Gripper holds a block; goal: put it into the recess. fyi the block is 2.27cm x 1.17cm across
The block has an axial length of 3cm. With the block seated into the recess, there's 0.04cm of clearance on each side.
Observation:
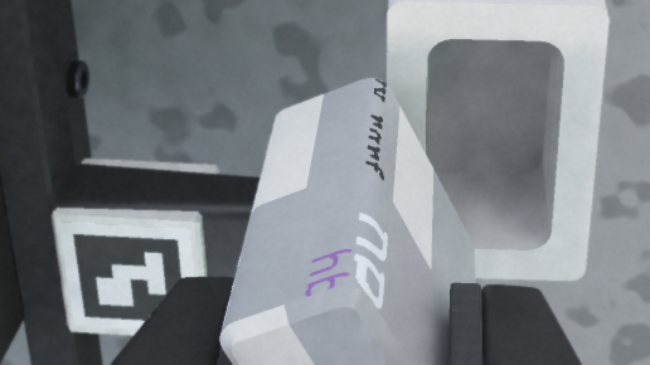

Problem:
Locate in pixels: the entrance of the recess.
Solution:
[491, 149]
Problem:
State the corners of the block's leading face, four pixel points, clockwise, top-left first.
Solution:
[282, 115], [377, 78], [467, 247], [377, 278]
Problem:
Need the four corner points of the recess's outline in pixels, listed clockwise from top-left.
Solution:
[427, 38], [566, 41], [550, 251], [423, 247]
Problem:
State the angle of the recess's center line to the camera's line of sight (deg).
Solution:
33°
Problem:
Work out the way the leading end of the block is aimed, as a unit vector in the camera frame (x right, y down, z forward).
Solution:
[0.03, -0.44, 0.90]
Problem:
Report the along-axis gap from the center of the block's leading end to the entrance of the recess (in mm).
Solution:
1.4 mm
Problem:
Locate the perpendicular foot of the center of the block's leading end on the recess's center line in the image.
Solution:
[491, 157]
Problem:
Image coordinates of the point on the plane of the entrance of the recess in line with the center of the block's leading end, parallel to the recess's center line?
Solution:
[378, 174]
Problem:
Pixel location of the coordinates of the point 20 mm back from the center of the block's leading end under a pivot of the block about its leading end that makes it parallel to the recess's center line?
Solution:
[363, 327]
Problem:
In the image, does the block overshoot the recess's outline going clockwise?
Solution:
No.
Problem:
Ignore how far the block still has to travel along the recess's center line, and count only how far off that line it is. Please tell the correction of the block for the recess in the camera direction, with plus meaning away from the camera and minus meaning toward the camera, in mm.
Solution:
-3.3 mm
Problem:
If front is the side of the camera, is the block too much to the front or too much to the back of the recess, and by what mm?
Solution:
Too much to the back, 3.3 mm.
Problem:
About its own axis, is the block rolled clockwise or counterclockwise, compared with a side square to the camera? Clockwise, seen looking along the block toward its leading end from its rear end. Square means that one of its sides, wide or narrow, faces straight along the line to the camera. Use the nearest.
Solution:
Counterclockwise
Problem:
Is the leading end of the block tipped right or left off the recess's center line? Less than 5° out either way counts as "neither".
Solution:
neither
